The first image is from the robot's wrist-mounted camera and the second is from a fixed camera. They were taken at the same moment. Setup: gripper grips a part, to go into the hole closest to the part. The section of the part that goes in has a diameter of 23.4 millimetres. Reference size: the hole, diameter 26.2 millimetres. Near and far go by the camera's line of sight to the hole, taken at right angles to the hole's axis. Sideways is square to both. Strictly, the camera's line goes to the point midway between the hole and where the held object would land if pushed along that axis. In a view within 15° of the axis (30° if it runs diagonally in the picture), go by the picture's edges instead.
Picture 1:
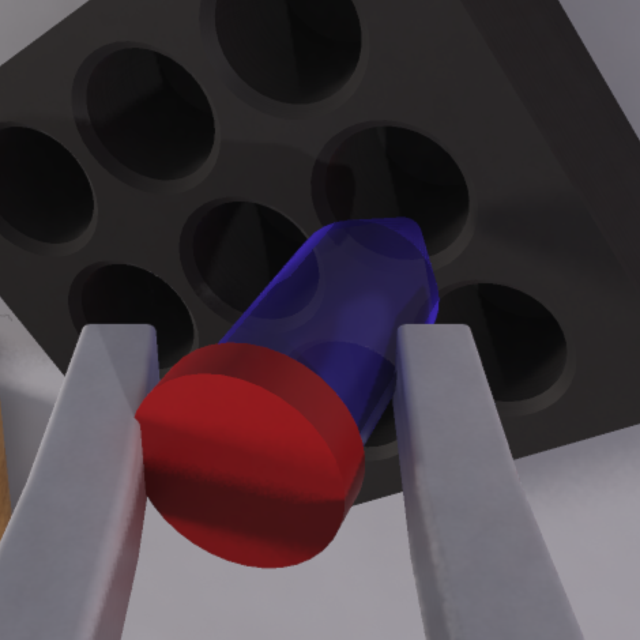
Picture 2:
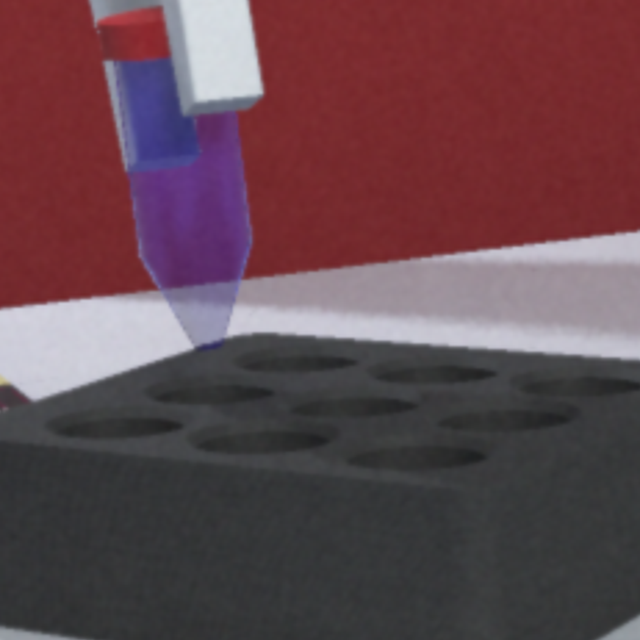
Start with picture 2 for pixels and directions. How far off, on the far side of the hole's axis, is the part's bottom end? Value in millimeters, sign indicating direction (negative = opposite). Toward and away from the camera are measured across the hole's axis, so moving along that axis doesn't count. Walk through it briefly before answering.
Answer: Picture 2: leading end at (208, 346), hole at (213, 389)
Picture 1: leading end at (404, 233), hole at (392, 200)
Let g be the gap along the axis, d the offset away from picture 2's camera, and s the offset to the right in picture 2
s ≈ -0.7 mm
In picture 2 it looks 8.9 mm out along the axis: 0.98 g + 0.2 d = 8.9
In picture 1 it looks 4.7 mm across the axis (right is positive): 0.99 d + 0.11 s = 4.7
Solving: g = 8.1 mm, d = 4.8 mm
Final answer: 4.8

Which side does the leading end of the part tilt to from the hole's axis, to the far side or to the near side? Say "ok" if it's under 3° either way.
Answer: ok

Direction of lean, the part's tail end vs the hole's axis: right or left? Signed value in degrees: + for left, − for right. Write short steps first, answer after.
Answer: Leading end at (208, 346)
50 mm back along its center line: (177, 109)
If it were straight, that would be at (197, 106)
The difference has a component of 19.7 px left
At about 4.9 px/mm, that's 19.7 / 4.9 = 4.0 mm
Its tail end leans asin(4.0 / 50) = 5° that way, so its leading end points right
Final answer: 5
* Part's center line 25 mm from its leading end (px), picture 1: (356, 302)
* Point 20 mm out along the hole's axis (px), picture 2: (209, 294)
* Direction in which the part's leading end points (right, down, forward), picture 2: [0.14, 0.95, 0.29]
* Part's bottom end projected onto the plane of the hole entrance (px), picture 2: (210, 384)
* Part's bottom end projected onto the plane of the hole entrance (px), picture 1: (418, 210)

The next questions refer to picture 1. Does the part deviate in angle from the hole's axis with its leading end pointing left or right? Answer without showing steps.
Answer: Right

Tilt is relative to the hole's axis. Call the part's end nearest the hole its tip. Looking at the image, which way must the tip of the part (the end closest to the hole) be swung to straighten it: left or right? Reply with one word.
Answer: left
